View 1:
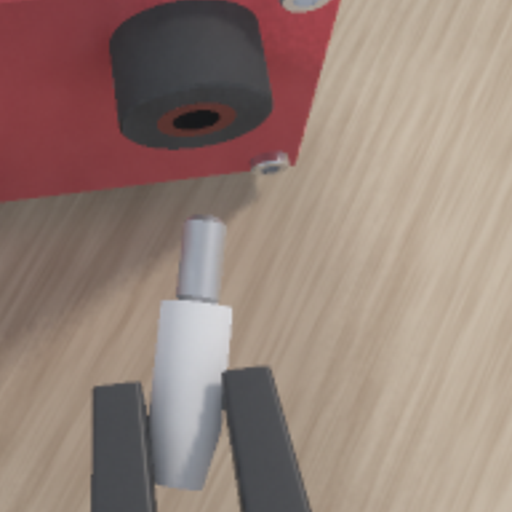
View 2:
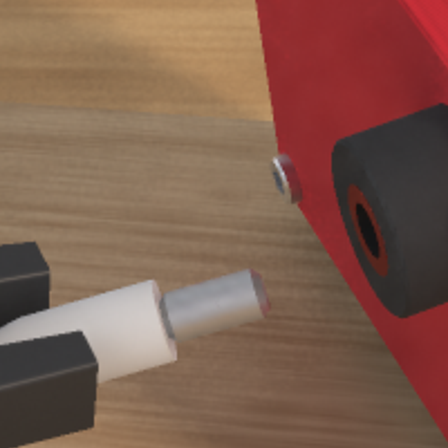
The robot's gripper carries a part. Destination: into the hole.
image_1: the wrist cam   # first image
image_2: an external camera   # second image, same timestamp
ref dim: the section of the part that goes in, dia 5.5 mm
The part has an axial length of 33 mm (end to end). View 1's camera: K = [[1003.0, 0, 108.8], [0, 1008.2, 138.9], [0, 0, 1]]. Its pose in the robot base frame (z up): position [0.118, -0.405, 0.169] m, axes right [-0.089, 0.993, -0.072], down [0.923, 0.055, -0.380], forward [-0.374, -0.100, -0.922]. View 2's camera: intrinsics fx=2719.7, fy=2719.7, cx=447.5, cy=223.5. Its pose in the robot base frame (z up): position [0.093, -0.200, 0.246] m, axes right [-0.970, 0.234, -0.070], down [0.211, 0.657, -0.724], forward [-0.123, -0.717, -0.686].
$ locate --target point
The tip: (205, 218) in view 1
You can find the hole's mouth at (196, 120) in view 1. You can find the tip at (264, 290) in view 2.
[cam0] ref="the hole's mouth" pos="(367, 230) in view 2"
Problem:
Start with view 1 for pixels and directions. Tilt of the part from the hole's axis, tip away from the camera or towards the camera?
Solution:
Towards
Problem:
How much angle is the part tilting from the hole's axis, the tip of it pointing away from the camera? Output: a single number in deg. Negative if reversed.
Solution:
-7
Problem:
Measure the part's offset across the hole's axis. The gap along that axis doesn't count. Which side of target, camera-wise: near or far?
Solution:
Far.
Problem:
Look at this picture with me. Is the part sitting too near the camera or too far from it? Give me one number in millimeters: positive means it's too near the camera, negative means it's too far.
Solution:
-4 mm
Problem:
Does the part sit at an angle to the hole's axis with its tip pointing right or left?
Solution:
Right
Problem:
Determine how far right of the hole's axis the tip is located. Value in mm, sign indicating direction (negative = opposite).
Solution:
-1
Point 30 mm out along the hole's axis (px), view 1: (232, 354)
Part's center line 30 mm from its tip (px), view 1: (180, 464)
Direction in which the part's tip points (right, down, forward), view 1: [0.12, -0.96, 0.24]
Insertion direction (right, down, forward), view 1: [-0.11, -0.92, 0.39]
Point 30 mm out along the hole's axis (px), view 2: (100, 328)
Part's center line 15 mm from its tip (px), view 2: (127, 330)
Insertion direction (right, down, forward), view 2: [0.91, -0.33, 0.26]
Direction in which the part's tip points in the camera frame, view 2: [0.96, -0.28, 0.00]
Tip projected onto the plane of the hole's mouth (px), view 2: (369, 252)
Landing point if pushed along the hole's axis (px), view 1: (192, 131)
